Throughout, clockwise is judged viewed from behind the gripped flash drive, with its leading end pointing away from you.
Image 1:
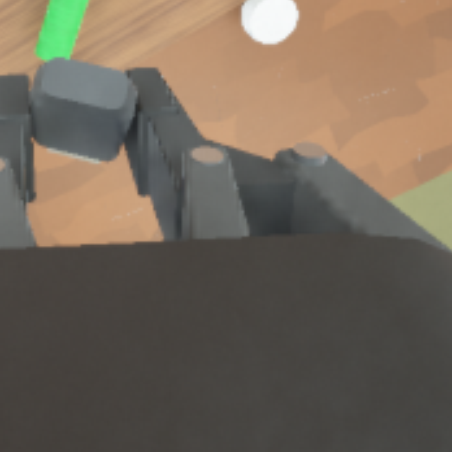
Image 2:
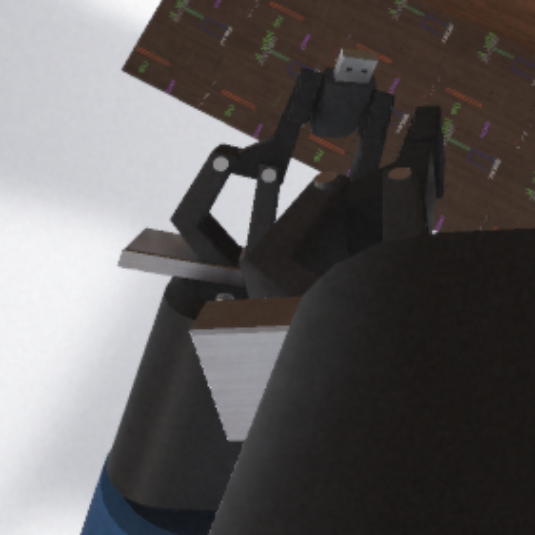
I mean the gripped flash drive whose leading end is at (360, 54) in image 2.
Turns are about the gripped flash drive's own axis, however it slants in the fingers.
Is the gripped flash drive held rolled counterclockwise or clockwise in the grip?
Clockwise
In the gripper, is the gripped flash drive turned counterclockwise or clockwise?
Clockwise
